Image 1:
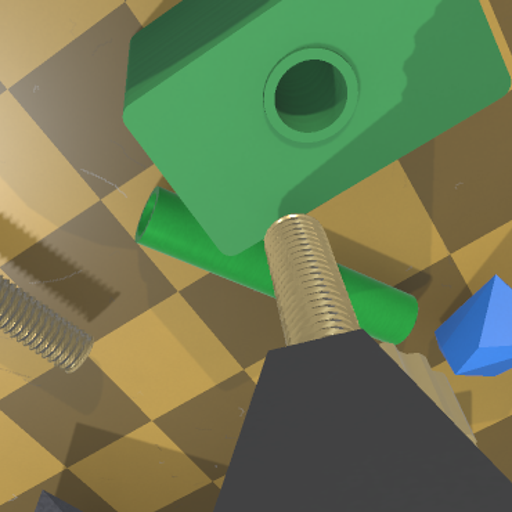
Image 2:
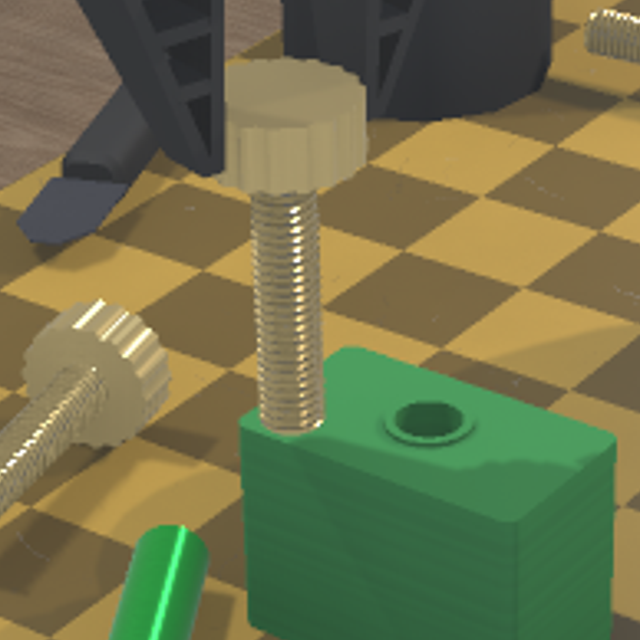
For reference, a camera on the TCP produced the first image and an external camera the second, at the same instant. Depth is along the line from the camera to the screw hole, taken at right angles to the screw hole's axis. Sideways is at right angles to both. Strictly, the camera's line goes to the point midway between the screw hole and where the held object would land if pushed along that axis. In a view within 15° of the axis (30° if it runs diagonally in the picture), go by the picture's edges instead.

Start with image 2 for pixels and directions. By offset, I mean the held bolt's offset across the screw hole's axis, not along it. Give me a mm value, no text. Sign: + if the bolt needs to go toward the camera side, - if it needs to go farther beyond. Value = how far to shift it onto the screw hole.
-7
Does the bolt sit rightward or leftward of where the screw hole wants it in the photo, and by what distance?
Leftward, 24 mm
